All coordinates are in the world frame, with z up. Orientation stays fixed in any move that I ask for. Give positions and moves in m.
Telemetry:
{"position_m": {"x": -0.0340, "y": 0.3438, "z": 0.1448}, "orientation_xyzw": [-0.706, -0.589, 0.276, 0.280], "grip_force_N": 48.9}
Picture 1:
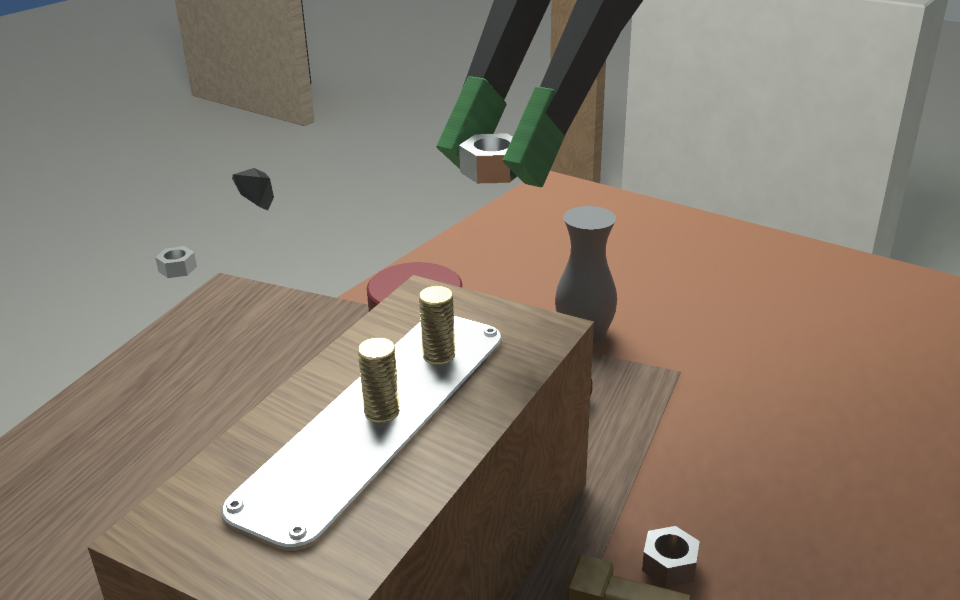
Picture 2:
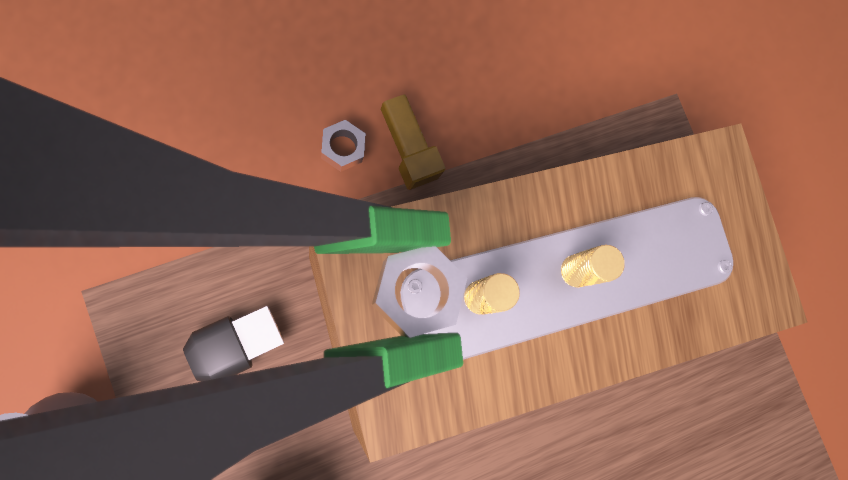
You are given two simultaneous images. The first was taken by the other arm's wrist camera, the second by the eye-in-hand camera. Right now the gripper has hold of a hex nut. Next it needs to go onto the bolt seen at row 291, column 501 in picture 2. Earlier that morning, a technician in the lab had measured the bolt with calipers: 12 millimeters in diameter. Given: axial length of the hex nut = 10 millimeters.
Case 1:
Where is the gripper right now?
{"x": -0.0340, "y": 0.3438, "z": 0.1448}
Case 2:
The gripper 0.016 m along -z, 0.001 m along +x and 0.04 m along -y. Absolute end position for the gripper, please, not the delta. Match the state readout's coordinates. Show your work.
Now at {"x": -0.0340, "y": 0.3438, "z": 0.1448}
Move by {"x": 0.0010, "y": -0.0400, "z": -0.0160}
x: -0.0340 + 0.0010 = -0.0330
y: 0.3438 - 0.0400 = 0.3038
z: 0.1448 - 0.0160 = 0.1288
Final answer: {"x": -0.0330, "y": 0.3038, "z": 0.1288}
